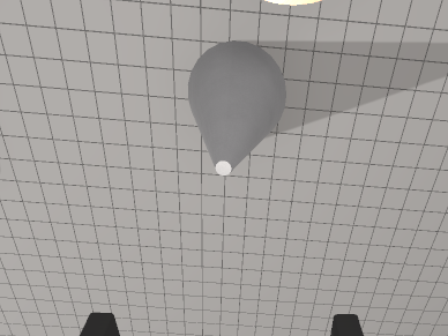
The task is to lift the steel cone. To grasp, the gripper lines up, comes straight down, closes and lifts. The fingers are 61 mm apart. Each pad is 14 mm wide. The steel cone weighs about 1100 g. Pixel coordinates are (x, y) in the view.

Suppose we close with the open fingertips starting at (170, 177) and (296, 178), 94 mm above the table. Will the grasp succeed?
No.
